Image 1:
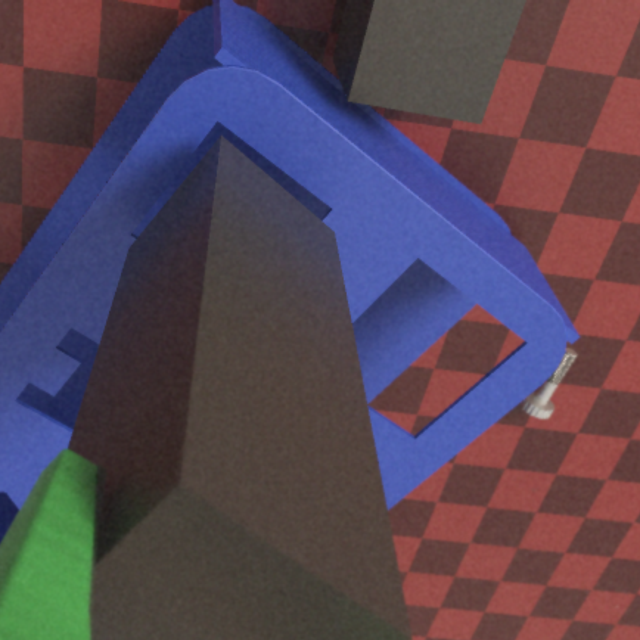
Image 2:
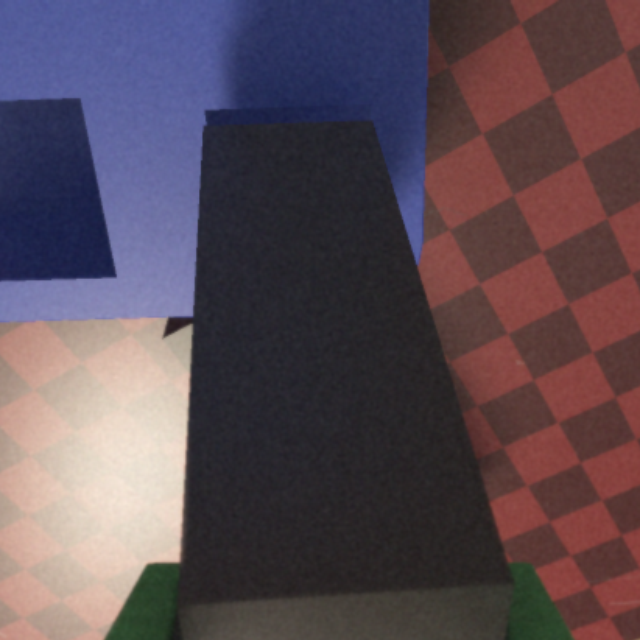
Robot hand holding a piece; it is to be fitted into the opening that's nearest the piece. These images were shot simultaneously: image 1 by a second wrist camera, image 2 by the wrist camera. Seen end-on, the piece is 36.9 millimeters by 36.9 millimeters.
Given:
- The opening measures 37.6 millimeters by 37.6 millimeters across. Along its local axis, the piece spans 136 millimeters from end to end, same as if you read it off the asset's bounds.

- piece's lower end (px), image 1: [230, 240]
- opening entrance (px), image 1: [230, 222]
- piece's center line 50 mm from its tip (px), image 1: [224, 332]
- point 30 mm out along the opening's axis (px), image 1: [233, 278]
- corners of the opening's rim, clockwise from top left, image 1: [217, 120], [332, 209], [241, 310], [130, 235]
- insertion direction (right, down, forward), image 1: [0.00, -0.64, 0.77]
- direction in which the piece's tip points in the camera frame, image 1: [0.05, -0.57, 0.82]
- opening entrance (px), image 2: [292, 187]
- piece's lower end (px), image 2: [291, 202]
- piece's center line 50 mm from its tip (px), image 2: [304, 318]
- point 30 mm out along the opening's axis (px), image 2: [287, 243]
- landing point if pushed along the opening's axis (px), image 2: [292, 185]
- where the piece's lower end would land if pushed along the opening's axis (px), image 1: [229, 223]
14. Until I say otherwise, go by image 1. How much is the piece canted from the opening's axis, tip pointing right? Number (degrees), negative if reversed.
3
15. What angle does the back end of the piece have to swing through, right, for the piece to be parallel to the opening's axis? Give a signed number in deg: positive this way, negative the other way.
3
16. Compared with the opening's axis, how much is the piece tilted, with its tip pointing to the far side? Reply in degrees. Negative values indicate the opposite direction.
5
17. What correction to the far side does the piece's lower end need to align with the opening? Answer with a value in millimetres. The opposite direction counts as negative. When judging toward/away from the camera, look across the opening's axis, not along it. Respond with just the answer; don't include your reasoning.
0
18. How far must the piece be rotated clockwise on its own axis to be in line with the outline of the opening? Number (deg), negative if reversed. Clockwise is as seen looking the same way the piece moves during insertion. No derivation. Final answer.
-2
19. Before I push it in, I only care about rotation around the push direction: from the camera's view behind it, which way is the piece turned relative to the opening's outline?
Clockwise
